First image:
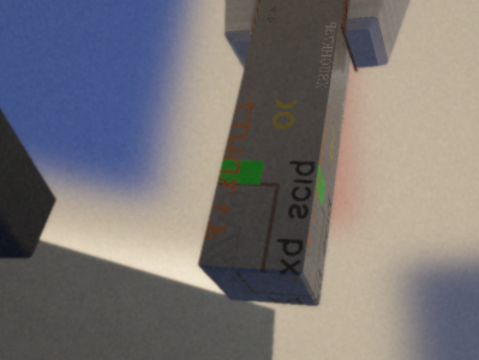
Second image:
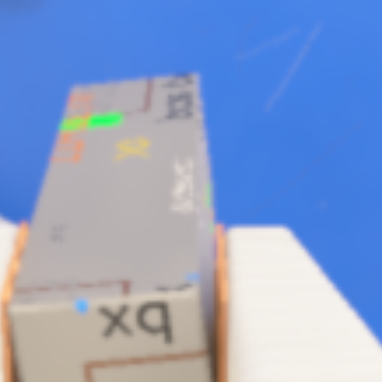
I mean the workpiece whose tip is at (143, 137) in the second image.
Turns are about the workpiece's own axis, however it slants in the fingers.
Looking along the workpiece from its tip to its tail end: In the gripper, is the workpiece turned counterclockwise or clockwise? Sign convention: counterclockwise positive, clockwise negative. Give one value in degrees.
-7
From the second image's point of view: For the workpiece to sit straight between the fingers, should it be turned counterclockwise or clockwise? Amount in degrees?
7° clockwise
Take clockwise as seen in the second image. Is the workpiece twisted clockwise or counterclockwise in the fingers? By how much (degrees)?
7° counterclockwise
